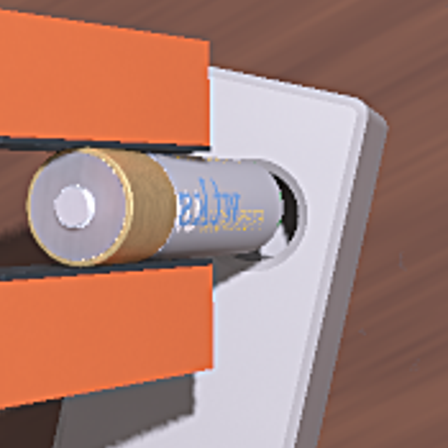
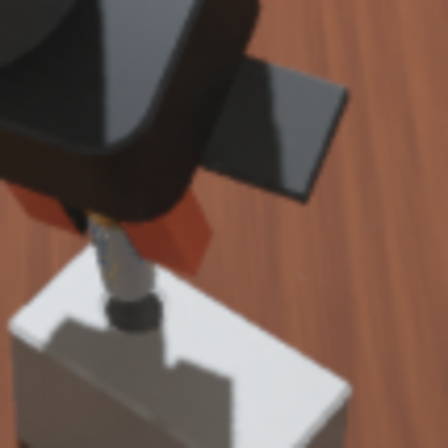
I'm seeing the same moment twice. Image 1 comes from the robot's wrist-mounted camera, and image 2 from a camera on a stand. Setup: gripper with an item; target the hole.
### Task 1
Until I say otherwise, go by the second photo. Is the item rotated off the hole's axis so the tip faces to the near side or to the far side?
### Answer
Far side
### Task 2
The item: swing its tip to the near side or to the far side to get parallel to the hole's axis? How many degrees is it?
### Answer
11.2 deg to the near side
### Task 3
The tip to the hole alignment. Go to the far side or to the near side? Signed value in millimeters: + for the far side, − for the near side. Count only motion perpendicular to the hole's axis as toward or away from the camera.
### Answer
-0.7
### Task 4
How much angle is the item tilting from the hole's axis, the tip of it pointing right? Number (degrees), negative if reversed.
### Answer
5.8
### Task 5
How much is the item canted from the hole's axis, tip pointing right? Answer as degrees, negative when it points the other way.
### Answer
5.8
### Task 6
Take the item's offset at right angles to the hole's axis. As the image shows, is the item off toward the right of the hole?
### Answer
No
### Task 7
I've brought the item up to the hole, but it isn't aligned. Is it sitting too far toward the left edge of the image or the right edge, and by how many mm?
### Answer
The left edge, 1.2 mm
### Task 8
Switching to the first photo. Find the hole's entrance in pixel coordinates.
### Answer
[251, 215]
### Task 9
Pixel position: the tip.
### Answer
[240, 206]
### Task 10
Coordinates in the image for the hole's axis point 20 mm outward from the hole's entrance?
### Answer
[228, 217]
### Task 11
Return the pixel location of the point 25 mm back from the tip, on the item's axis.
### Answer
[168, 206]
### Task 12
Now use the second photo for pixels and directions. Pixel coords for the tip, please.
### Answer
[129, 276]
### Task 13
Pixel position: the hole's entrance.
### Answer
[134, 305]
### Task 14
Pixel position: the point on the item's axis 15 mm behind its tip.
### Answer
[123, 247]
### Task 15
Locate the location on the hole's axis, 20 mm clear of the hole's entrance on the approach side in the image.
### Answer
[134, 254]
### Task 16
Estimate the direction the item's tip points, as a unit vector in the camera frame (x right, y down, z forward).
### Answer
[0.09, 0.58, 0.81]
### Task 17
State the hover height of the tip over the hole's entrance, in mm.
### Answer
10.7
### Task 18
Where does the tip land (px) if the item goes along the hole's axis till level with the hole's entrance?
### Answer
[129, 303]
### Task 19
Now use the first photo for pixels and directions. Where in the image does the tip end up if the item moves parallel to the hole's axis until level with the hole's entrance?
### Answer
[251, 206]
